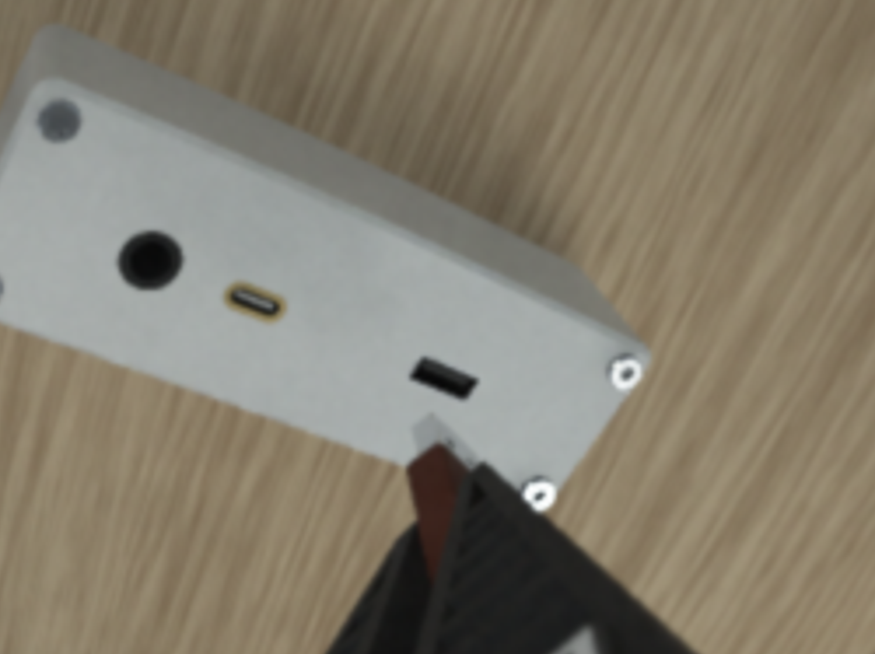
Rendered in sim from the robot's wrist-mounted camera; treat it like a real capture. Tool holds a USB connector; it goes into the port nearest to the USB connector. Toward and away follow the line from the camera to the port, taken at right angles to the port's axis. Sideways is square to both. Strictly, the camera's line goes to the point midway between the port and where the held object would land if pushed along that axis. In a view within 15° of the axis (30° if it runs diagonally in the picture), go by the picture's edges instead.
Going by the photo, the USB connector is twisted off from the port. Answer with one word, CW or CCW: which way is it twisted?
CW
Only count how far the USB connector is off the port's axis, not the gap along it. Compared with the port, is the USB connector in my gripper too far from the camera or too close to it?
It's too close to the camera.
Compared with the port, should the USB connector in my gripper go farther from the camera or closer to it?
It should go farther from the camera.
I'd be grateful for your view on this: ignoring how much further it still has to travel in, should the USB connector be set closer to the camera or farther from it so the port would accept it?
farther
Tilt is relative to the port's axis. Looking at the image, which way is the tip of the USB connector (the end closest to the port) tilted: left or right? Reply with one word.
right
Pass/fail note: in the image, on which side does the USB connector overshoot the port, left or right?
Left
